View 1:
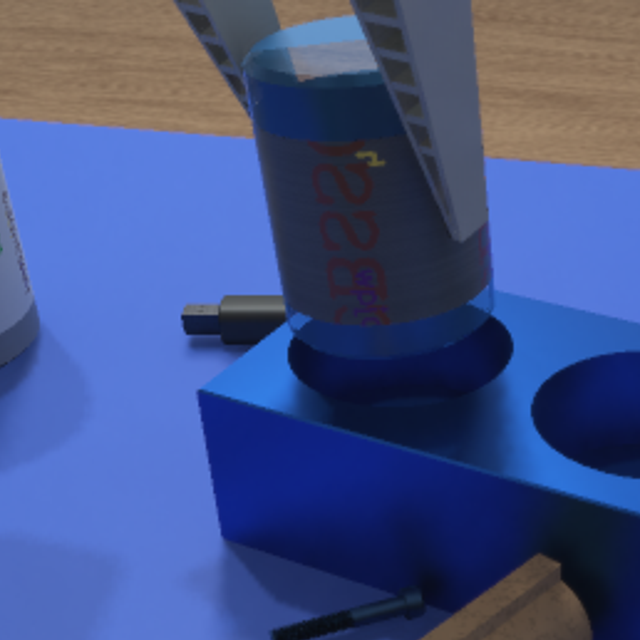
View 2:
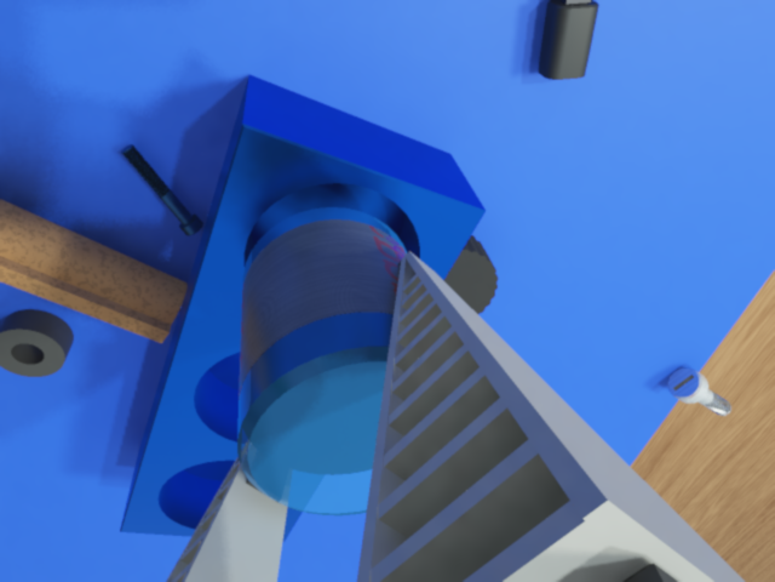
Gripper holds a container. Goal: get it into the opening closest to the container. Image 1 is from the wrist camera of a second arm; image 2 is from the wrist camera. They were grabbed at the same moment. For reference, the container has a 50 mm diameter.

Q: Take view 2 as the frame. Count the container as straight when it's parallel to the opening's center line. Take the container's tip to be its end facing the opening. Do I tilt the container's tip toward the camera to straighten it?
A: Yes.
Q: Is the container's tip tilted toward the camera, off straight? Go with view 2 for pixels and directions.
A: No.
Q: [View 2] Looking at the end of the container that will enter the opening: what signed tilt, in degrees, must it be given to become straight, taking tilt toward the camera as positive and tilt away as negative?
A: 4°
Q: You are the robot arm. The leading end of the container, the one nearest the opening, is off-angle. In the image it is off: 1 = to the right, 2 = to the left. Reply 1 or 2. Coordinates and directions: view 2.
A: 2
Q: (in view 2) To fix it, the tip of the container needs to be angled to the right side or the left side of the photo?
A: It needs to be angled to the right side.
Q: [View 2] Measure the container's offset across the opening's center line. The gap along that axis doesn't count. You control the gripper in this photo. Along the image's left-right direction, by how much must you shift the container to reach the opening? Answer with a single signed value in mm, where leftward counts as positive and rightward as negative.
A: -3 mm
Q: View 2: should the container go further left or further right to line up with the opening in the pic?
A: further right
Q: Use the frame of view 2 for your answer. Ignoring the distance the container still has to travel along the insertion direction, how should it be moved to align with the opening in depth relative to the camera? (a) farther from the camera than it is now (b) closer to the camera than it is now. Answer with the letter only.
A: a
